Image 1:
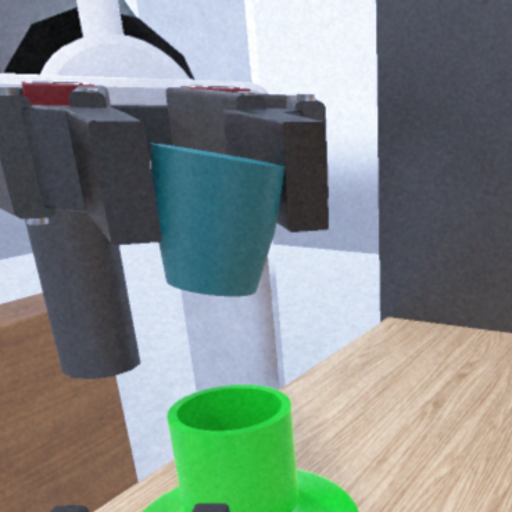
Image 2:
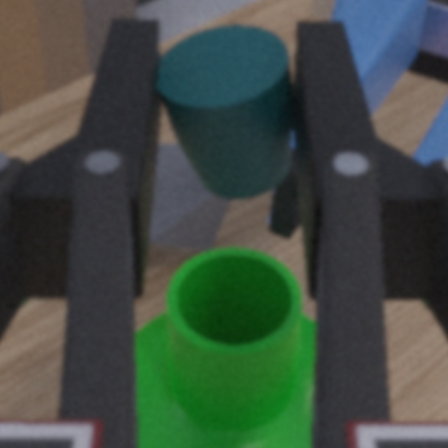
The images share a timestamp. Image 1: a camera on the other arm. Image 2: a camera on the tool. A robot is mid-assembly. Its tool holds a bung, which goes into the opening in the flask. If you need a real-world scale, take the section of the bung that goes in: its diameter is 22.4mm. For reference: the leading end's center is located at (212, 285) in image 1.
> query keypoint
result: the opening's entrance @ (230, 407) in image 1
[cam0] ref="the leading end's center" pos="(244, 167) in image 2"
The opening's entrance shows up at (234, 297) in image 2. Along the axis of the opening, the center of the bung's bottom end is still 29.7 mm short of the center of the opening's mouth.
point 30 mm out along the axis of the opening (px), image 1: (213, 277)
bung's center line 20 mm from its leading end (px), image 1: (218, 180)
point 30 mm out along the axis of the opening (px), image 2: (236, 188)
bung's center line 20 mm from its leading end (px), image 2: (225, 83)
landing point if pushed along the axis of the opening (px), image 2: (242, 275)
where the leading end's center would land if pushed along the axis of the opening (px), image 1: (229, 419)
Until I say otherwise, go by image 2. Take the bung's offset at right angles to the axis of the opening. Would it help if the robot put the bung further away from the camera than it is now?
No
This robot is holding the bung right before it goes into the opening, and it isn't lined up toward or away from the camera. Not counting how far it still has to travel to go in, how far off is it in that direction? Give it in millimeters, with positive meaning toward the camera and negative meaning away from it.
-6.0 mm
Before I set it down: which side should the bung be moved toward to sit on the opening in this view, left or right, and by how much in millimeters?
Left, 1.4 millimeters
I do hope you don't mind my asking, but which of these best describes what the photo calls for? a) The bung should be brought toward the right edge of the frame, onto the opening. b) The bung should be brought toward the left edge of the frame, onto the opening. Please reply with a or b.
b
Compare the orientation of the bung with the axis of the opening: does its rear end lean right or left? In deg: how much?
left, 10°
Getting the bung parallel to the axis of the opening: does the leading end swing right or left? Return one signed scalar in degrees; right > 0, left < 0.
-10
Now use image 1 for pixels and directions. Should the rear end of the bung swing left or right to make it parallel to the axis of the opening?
left
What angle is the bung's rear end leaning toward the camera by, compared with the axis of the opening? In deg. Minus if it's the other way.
-2
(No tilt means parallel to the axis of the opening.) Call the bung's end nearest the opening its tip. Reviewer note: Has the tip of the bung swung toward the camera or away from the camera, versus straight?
The tip has swung 2° toward the camera.
